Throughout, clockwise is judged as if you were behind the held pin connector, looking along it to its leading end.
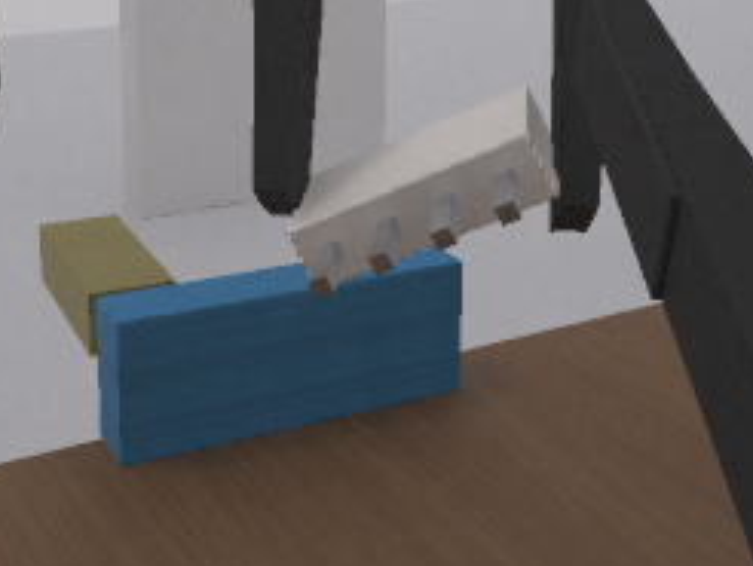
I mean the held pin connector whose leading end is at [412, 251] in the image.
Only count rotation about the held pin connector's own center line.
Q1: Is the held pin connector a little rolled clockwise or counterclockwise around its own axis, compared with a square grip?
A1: Clockwise
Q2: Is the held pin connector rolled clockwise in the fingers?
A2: Yes
